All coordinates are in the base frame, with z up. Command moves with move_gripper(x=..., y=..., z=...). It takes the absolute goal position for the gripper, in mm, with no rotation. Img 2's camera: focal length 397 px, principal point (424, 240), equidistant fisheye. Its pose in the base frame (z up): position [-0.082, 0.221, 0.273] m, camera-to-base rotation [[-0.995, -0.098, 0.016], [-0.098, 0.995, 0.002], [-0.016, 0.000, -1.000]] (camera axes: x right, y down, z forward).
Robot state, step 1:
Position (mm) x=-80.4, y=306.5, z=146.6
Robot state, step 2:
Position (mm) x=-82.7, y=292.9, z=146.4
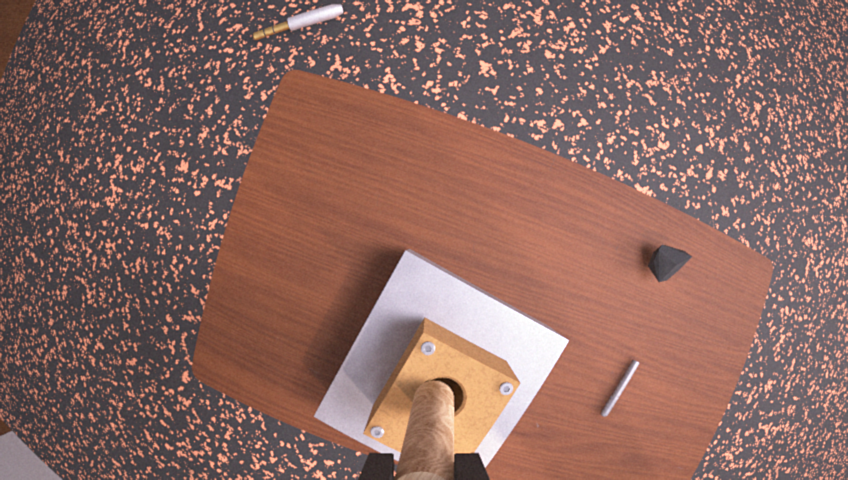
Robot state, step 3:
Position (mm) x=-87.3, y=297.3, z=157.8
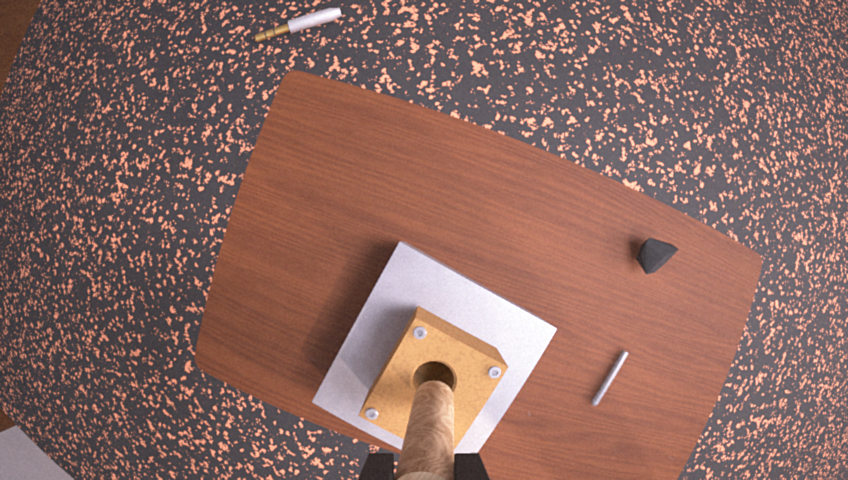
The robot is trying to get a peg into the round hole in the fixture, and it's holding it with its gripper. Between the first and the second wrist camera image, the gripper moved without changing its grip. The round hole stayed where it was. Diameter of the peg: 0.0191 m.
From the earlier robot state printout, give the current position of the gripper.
x=-87.3, y=297.3, z=157.8
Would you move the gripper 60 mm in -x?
move_gripper(x=-147.3, y=297.3, z=157.8)
